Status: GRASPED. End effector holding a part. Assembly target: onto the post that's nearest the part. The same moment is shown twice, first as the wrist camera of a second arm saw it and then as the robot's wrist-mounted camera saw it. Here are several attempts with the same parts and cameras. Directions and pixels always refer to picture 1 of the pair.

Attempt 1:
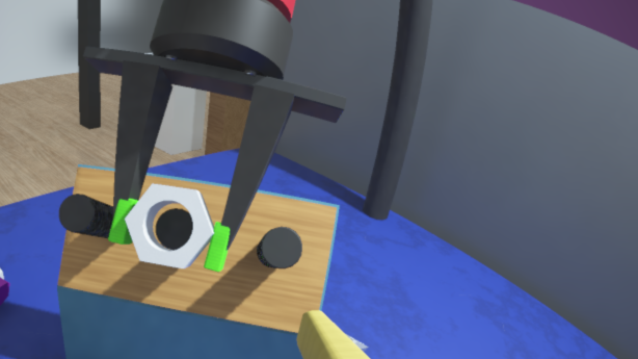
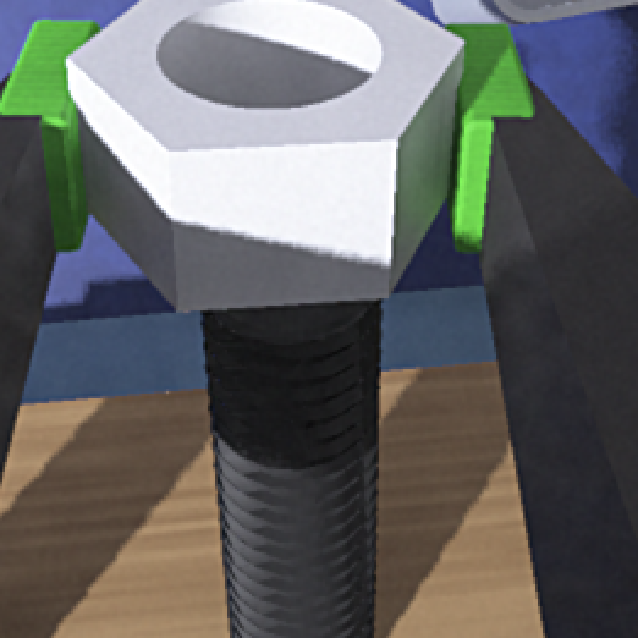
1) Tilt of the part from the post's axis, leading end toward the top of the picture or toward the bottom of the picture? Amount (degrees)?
3.1° up

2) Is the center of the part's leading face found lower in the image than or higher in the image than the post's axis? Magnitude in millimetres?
0.2 mm higher

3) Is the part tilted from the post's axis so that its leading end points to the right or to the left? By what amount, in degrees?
2.3° right

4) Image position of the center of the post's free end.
[175, 228]

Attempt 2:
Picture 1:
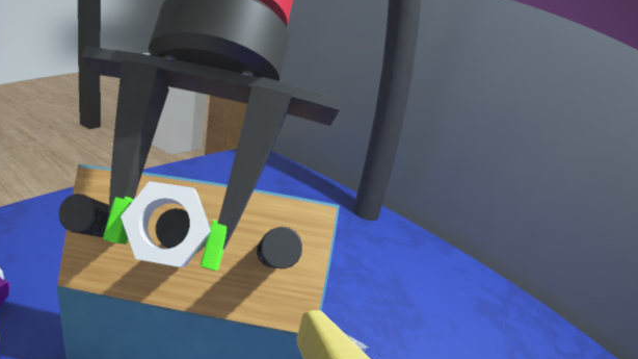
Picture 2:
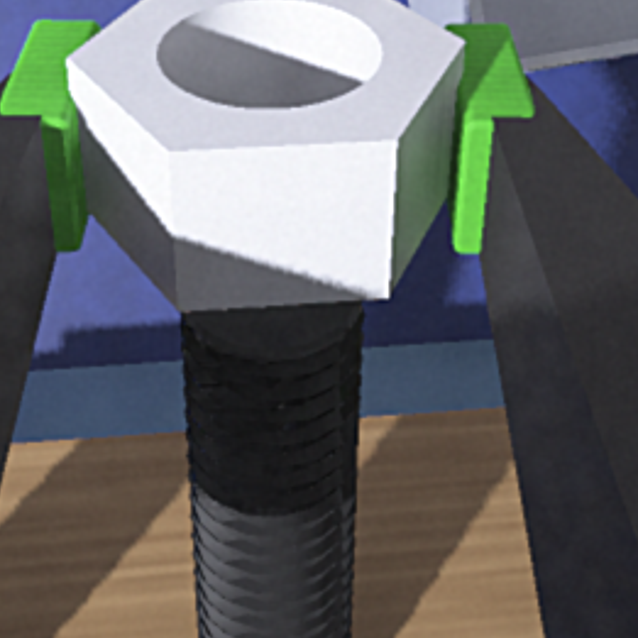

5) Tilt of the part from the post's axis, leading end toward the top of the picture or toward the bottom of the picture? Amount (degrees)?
0.0°

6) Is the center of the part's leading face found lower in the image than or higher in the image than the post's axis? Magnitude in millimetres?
0.0 mm

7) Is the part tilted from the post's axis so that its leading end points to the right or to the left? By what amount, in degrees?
0.0°

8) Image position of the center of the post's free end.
[175, 228]

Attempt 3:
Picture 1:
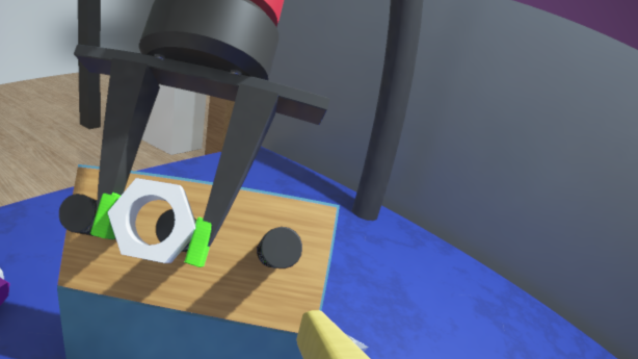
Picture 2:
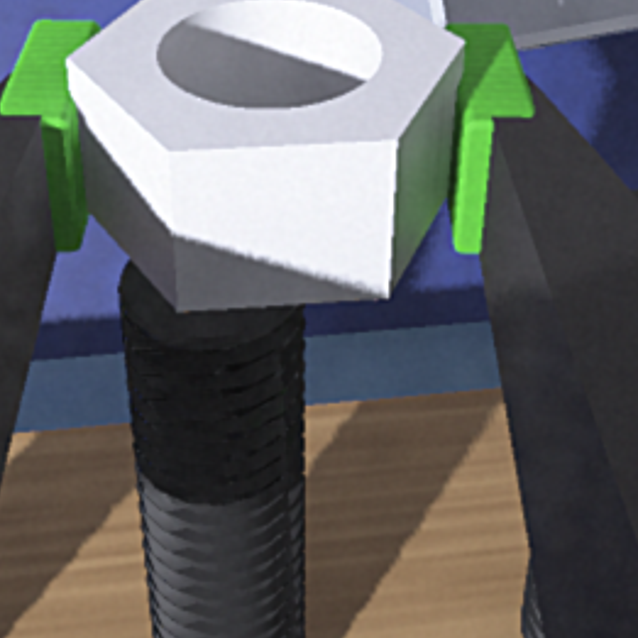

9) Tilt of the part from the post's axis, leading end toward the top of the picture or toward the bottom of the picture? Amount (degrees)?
0.4° up

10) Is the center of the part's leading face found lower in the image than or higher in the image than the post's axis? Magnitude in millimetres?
1.9 mm higher

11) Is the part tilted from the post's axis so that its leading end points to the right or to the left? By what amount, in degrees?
0.5° right

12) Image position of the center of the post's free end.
[175, 228]

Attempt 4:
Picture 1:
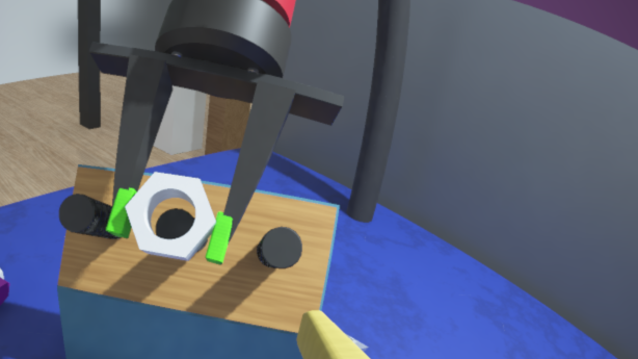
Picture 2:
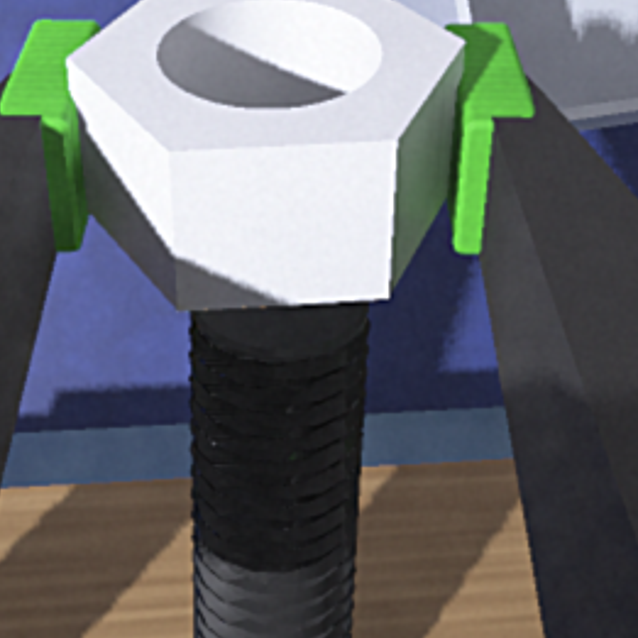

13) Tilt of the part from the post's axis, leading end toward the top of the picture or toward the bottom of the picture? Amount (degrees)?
4.6° down

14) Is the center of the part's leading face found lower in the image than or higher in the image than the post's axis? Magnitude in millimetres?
2.3 mm higher

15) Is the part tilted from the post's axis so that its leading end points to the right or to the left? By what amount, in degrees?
2.4° left

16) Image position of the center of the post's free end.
[175, 228]
